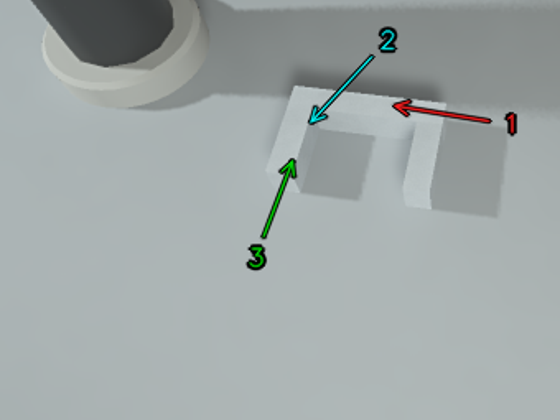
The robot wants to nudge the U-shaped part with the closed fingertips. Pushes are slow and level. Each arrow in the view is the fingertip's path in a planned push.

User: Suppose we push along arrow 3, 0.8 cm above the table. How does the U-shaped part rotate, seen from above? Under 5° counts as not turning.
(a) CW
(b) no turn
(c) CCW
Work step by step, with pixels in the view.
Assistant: The push goes from [263, 236] to [292, 161].
In the view, it goes mostly up.
The center of mass is at [364, 135].
The push's line passes left of the center of mass.
Pushing up, left of the center of mass, turns it clockwise.
Answer: a
